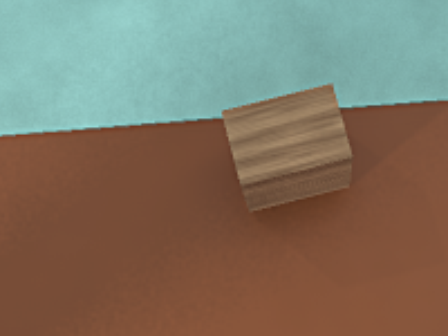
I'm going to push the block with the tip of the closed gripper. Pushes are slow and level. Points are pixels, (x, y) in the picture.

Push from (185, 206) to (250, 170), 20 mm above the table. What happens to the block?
It slides along with almost no turn.

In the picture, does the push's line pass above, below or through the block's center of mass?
Through it

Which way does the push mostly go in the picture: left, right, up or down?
right
